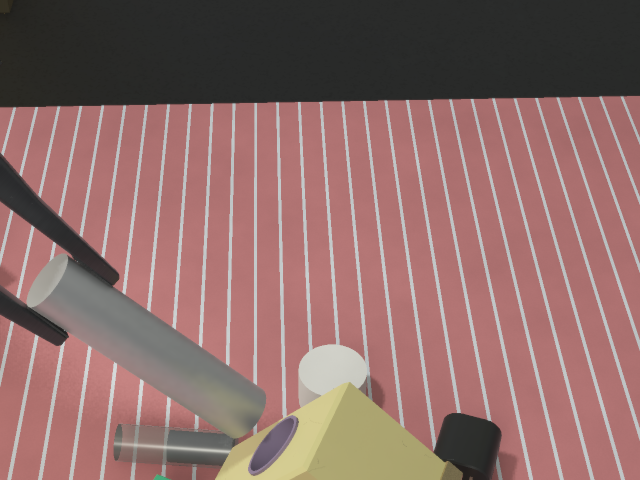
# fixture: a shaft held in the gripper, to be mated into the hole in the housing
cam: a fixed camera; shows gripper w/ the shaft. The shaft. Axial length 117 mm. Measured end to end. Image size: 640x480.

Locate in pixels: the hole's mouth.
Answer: (272, 444)

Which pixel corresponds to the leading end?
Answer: (245, 412)

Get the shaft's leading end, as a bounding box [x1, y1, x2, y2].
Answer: [226, 387, 266, 438]

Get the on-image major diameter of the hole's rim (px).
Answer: 65

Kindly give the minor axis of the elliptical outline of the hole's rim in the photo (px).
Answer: 19

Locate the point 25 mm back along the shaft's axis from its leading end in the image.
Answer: (207, 386)

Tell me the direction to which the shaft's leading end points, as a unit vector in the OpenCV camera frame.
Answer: [0.68, 0.55, 0.48]

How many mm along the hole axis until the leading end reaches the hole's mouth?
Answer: 13.4 mm

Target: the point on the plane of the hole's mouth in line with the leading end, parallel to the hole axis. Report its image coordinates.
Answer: (267, 430)

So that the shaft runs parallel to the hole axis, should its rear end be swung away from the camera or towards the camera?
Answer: Away

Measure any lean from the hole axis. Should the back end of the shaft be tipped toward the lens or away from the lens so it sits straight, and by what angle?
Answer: Away from the lens, 17°

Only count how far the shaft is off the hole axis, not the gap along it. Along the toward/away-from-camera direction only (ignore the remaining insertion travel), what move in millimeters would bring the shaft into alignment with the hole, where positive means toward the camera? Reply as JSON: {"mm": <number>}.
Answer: {"mm": 20.5}
